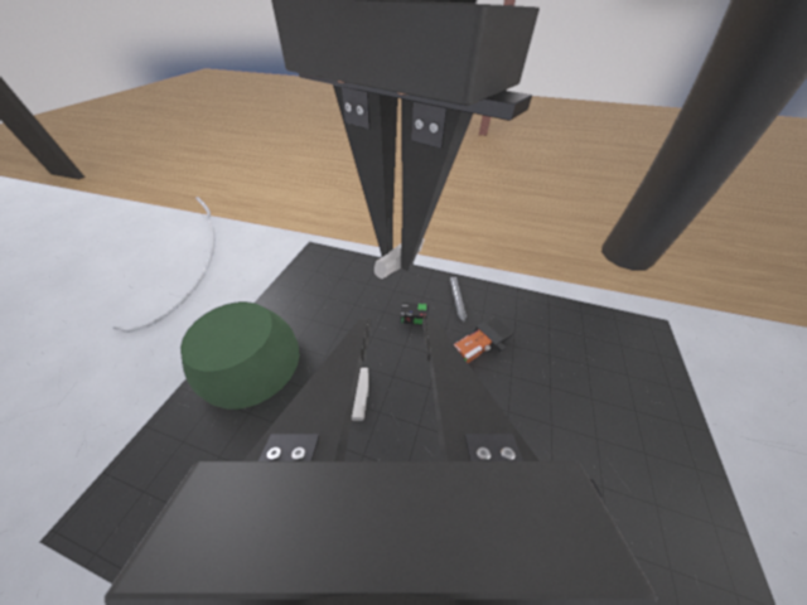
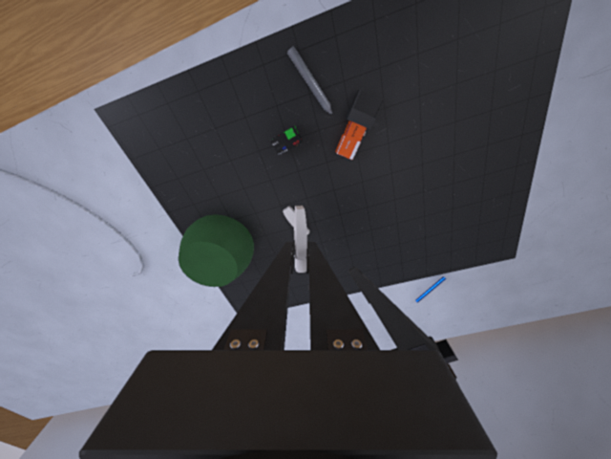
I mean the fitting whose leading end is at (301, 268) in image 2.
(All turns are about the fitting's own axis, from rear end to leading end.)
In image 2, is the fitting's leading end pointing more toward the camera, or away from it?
away
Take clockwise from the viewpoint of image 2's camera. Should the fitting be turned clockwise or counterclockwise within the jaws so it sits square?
clockwise
